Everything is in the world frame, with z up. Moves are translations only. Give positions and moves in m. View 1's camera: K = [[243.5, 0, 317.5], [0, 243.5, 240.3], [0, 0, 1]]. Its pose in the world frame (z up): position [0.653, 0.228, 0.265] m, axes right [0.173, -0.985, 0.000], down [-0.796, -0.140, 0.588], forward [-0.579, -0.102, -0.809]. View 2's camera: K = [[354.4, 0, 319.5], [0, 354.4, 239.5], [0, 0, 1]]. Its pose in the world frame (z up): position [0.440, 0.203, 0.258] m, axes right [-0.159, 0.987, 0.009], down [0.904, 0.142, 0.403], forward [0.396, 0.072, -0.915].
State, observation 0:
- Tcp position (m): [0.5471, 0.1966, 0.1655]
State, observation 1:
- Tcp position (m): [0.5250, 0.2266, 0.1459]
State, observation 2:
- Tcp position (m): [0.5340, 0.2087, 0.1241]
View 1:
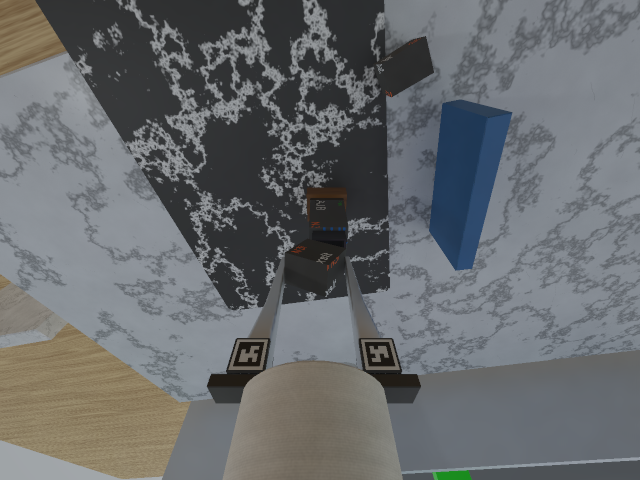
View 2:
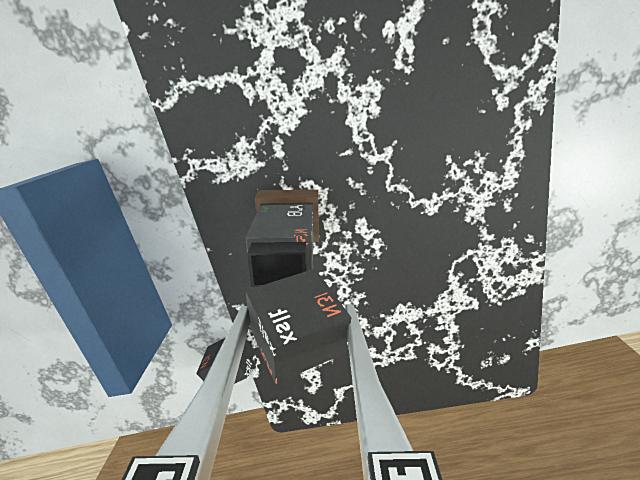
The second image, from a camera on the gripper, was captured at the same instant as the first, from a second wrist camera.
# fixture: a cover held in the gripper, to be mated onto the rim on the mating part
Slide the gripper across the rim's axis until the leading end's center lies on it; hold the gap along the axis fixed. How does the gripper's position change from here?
[-0.0042, -0.0044, 0.0000]
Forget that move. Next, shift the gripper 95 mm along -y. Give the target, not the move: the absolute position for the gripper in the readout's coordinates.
[0.5340, 0.1137, 0.1241]
